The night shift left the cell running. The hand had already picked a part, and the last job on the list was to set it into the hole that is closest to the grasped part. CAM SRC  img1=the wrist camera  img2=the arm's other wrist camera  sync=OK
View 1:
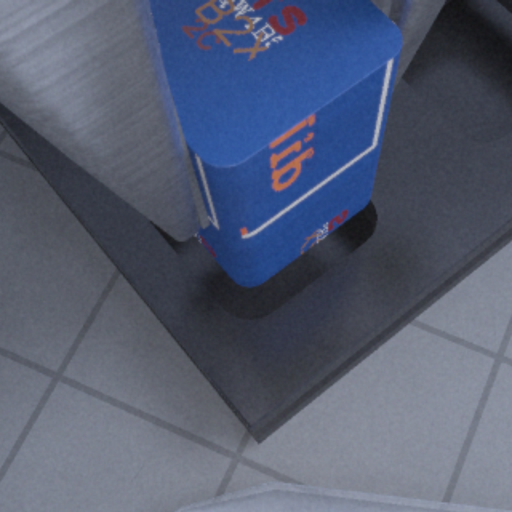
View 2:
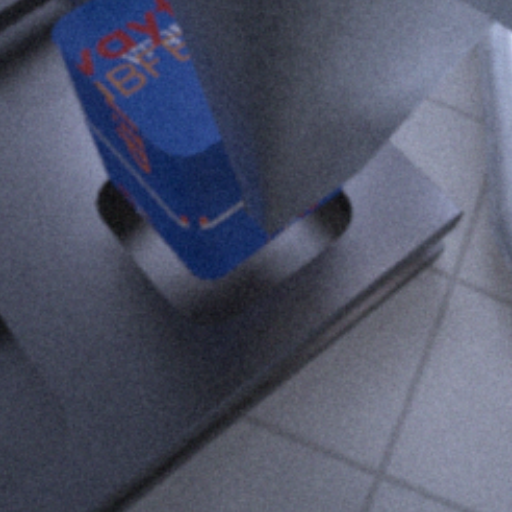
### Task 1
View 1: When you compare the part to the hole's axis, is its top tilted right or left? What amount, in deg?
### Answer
0°
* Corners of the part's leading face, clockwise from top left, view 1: (142, 175), (273, 87), (379, 196), (246, 295)

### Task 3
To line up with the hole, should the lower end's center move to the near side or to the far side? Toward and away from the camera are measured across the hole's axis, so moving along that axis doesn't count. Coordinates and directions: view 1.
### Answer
Far side

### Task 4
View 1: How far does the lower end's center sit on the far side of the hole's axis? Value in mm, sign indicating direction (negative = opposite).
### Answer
-0.8
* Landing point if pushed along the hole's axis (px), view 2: (226, 199)

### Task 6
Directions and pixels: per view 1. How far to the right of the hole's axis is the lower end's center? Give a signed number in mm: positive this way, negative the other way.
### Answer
0.6

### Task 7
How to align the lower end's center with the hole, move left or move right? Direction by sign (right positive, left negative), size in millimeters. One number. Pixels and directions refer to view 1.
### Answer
-0.6
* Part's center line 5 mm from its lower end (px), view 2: (221, 152)
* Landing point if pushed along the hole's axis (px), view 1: (264, 213)
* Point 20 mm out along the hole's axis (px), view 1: (251, 139)
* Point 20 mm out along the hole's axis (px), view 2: (213, 132)
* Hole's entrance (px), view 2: (222, 202)
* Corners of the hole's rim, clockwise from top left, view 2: (81, 196), (239, 91), (369, 215), (202, 342)

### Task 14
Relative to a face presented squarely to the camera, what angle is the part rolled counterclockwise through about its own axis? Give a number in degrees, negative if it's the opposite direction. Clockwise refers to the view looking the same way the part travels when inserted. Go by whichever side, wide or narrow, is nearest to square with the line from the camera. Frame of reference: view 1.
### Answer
32

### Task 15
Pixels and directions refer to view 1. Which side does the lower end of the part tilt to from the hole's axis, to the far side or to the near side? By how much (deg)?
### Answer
0°

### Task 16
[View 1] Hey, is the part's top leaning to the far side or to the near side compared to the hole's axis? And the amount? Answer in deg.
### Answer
0°
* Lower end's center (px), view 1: (260, 186)
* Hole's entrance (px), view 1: (260, 210)
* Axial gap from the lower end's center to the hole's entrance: 9.0 mm
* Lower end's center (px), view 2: (223, 170)
